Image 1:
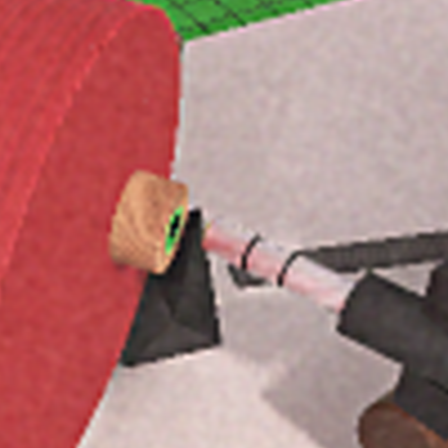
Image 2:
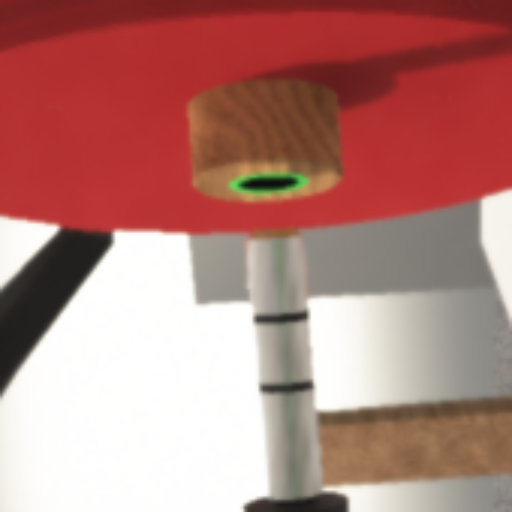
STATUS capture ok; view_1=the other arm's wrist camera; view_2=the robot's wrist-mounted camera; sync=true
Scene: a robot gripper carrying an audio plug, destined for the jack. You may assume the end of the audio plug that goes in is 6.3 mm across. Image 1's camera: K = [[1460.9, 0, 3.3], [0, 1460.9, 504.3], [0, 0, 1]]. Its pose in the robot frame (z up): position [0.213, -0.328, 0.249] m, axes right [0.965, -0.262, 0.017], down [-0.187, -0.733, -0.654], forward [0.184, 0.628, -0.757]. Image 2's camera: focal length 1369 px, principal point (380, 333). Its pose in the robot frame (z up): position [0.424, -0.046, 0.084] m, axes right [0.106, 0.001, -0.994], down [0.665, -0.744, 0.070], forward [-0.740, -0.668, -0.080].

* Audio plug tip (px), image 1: (208, 231)
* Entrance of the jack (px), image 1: (173, 229)
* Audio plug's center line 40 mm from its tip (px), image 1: (407, 328)
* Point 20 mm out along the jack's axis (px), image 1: (280, 260)
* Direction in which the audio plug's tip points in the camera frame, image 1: [-0.79, -0.48, 0.39]
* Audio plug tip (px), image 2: (274, 229)
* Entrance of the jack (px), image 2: (268, 183)
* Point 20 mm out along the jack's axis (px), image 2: (281, 362)
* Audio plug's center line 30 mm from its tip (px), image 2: (295, 501)
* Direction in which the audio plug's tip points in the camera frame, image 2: [-0.07, -0.99, -0.09]
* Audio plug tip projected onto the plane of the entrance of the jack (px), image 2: (270, 177)
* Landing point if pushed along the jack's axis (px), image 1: (177, 223)
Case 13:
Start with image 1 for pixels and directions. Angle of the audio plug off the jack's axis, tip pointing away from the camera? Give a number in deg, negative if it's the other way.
10.3
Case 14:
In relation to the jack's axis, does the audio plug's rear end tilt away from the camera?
No
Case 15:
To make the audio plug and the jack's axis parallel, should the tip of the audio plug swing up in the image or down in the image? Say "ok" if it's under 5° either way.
Down
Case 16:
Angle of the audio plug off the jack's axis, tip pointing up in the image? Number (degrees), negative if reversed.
8.8
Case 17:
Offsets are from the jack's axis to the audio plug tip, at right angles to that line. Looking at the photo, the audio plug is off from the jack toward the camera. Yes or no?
No
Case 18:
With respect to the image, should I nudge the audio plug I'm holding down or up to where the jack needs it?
down
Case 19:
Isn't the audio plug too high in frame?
Yes
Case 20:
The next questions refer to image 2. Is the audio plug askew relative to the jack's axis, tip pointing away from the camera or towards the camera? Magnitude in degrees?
Towards, 13.5°
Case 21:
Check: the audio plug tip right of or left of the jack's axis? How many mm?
0 mm
